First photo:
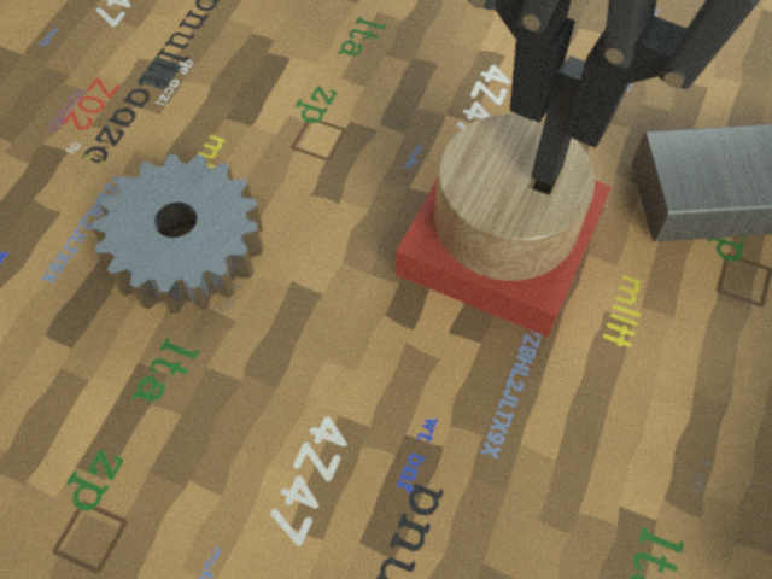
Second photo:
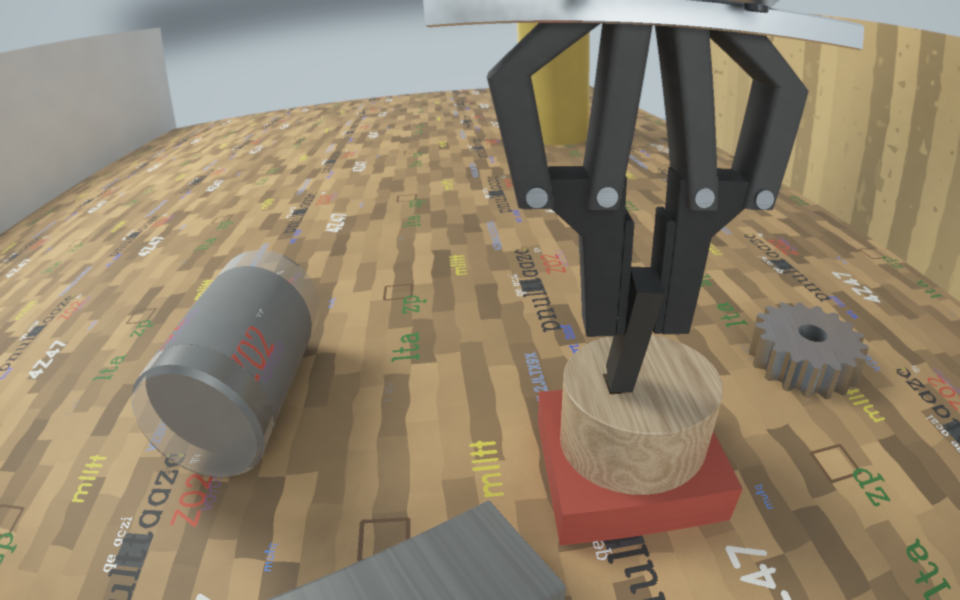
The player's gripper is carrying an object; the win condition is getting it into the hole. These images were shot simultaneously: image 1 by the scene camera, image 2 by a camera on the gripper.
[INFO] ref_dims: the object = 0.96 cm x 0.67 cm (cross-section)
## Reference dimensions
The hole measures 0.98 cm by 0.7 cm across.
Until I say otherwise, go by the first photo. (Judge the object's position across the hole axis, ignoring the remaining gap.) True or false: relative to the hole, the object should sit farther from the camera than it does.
False
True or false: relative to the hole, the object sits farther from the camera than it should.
True
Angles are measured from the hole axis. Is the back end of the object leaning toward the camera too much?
No
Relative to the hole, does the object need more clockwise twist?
No.
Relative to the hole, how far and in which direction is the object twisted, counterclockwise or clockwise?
It's twisted 5° clockwise.
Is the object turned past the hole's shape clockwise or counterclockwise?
clockwise
